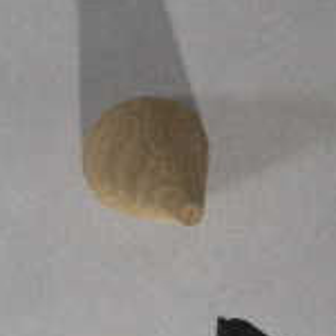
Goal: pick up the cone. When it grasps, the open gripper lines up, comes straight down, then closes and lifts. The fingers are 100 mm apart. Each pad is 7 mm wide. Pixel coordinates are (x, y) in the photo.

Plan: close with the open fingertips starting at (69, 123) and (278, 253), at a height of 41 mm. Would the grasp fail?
No
